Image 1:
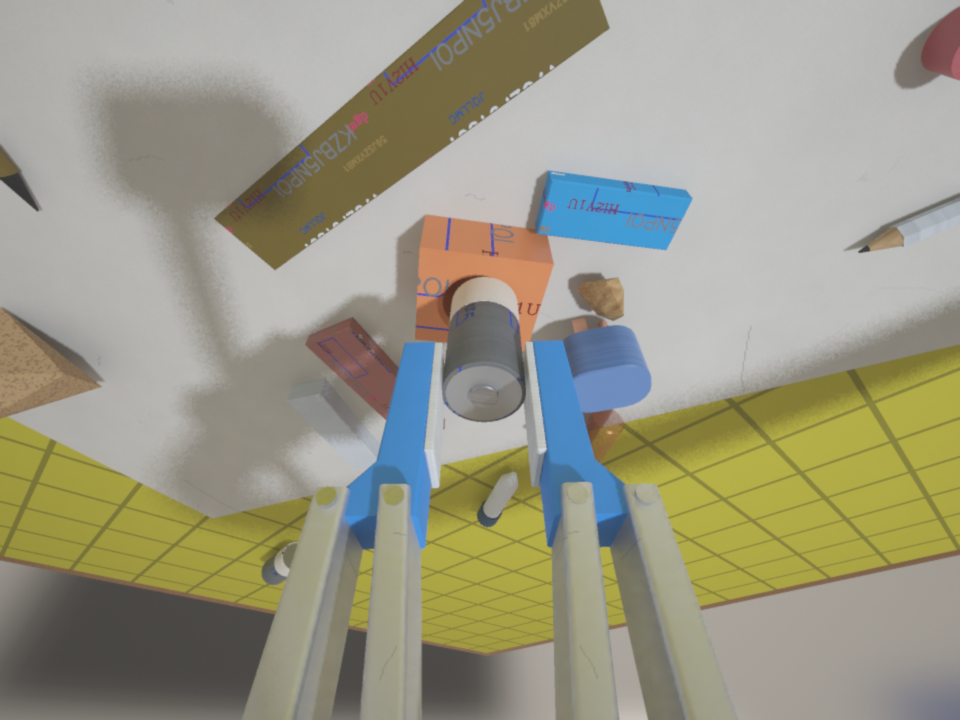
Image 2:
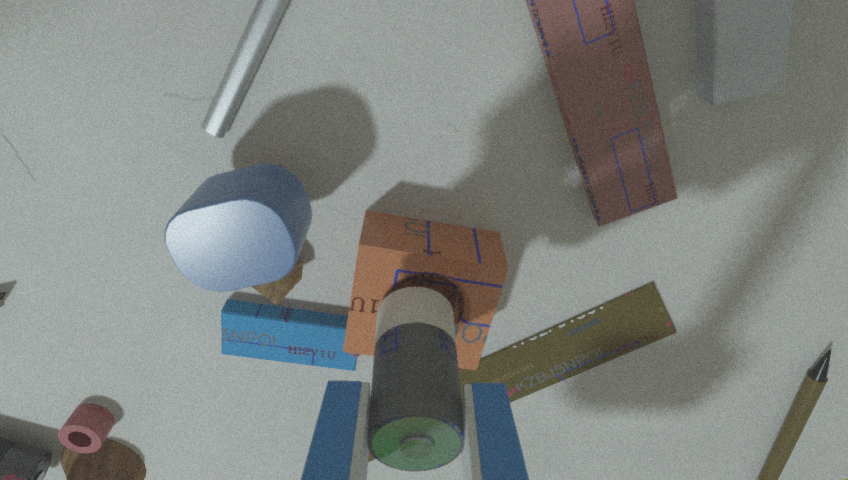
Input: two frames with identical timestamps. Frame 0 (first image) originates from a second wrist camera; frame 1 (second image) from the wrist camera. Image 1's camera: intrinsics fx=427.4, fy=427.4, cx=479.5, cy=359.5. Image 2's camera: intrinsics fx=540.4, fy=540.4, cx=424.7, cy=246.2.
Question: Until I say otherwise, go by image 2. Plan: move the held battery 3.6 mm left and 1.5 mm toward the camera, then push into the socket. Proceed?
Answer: Not yet. That move goes the wrong way. Tilt the held battery's tail end 6 degrees toward the camera, pivoting on its tip. Shift the held battery 3.6 mm right and 1.5 mm toward the camera. Then guide it straight in.
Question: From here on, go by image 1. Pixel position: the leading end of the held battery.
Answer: (484,305)
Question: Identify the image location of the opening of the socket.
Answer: (475,306)
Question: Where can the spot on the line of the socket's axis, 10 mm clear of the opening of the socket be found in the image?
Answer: (475,323)
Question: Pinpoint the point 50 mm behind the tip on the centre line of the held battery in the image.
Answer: (483,394)
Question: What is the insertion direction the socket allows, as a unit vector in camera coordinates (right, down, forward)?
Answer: [0.00, -0.71, 0.70]
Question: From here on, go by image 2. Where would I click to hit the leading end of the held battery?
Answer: (415,315)
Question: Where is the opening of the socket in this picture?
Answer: (426,309)
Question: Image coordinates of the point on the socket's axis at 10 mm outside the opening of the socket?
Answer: (426,328)
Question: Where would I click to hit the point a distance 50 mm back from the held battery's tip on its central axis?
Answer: (416,444)
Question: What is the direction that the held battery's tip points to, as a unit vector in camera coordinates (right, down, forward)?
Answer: [-0.02, -0.58, 0.81]
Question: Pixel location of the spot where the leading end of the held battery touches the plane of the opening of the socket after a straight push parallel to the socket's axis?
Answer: (415,313)
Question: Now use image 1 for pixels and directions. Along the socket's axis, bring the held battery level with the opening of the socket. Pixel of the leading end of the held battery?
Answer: (484,303)
